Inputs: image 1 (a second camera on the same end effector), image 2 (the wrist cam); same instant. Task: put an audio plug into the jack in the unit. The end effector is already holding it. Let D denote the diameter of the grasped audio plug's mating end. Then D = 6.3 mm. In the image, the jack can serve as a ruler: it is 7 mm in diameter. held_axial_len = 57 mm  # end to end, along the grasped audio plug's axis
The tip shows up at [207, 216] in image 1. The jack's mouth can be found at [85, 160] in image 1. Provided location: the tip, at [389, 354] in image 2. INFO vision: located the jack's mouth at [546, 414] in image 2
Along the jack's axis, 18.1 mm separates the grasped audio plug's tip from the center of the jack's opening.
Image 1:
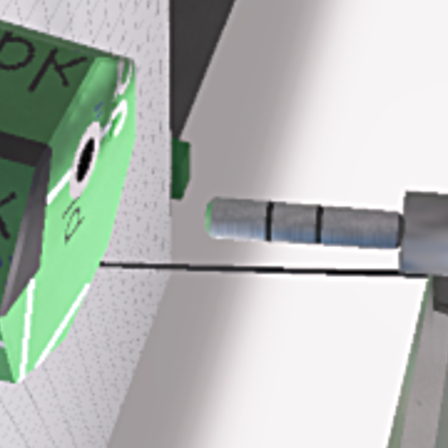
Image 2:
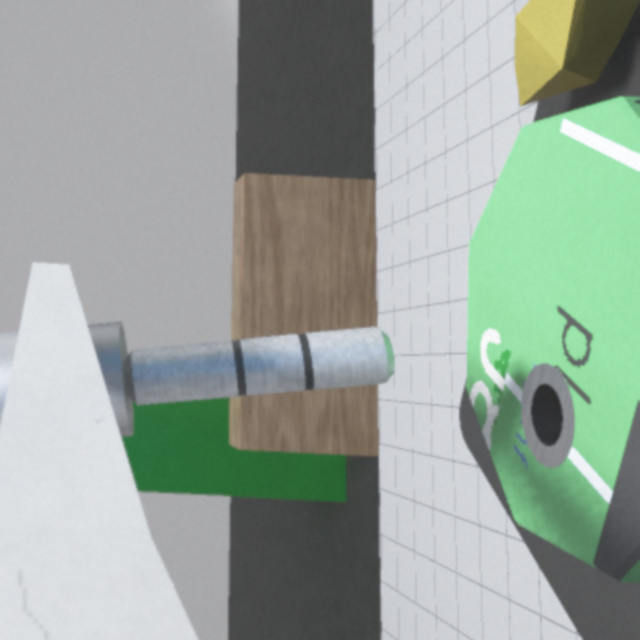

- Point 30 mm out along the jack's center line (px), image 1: [289, 216]
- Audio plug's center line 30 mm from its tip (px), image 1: [402, 231]
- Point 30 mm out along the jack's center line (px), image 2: [283, 401]
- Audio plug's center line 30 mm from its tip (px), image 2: [126, 377]
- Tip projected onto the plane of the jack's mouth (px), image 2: [547, 362]
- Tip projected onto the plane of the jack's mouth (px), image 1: [86, 184]
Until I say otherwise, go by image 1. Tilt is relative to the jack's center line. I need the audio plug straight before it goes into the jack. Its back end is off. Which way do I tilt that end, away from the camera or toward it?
Away from the camera.
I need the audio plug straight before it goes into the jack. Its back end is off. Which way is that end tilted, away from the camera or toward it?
Toward the camera.
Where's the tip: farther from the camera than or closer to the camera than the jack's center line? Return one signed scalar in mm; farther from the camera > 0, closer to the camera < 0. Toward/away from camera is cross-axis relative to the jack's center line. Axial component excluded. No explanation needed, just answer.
4.9
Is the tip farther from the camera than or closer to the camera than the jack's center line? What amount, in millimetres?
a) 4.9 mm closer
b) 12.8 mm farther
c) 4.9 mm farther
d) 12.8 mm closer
c
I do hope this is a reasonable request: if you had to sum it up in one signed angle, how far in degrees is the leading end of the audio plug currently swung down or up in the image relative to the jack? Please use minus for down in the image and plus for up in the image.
-11°
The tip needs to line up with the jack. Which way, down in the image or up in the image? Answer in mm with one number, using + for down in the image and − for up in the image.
-3.3
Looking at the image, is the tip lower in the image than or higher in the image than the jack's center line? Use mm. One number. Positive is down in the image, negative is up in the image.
3.3
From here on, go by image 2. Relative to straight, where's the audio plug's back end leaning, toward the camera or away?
It's leaning away from the camera.
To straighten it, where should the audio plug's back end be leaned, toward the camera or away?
It should be leaned toward the camera.
